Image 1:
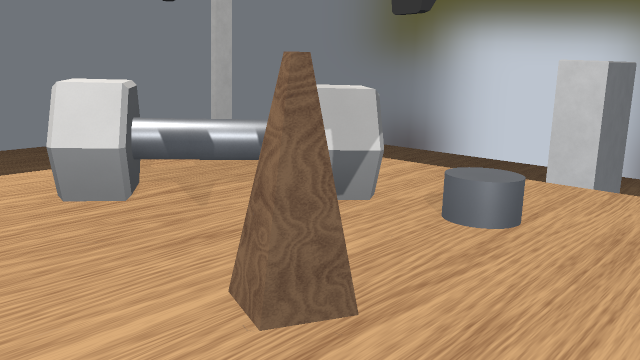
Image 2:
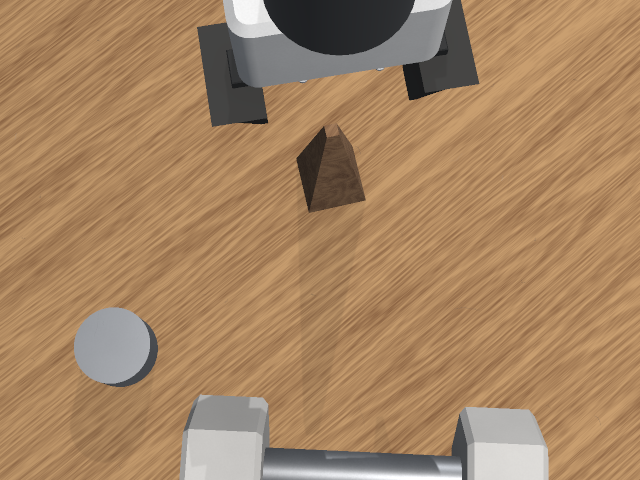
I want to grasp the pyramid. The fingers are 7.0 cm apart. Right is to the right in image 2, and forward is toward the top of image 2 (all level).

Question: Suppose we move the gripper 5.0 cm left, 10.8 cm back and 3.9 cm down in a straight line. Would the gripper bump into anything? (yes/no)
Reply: no
